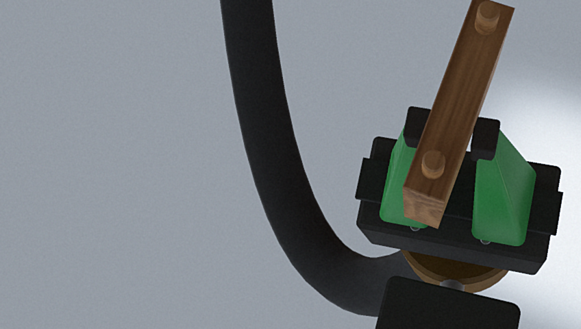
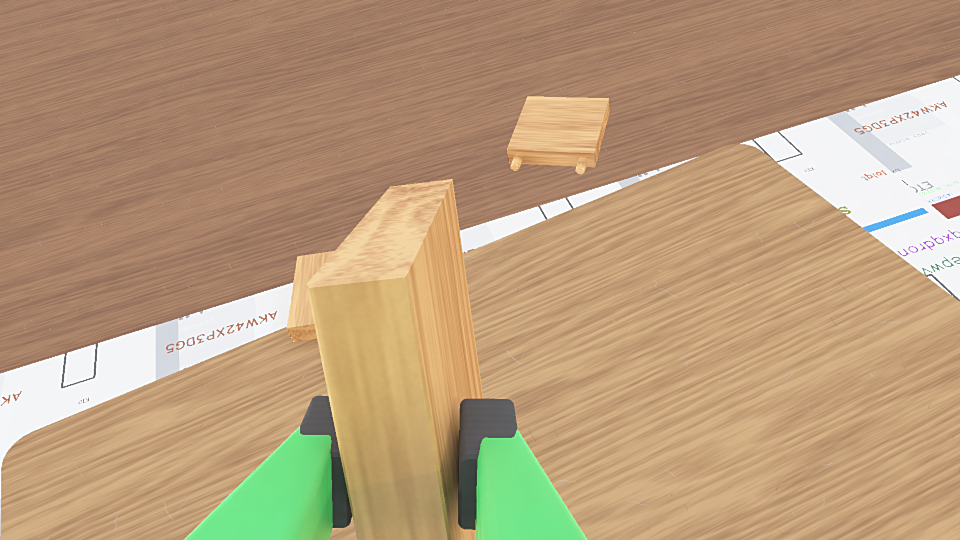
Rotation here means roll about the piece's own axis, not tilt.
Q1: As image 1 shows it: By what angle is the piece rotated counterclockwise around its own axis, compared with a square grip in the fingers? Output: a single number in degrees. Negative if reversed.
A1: -9.1

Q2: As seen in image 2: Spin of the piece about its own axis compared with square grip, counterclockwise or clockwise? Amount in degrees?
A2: Counterclockwise, 9.1 degrees

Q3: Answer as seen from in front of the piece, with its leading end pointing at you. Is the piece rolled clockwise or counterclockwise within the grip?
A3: Clockwise

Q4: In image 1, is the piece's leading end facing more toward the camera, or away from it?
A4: Toward

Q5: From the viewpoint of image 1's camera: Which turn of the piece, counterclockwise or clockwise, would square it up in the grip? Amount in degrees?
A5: Counterclockwise, 9.1 degrees

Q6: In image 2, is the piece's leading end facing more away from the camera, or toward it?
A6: Away
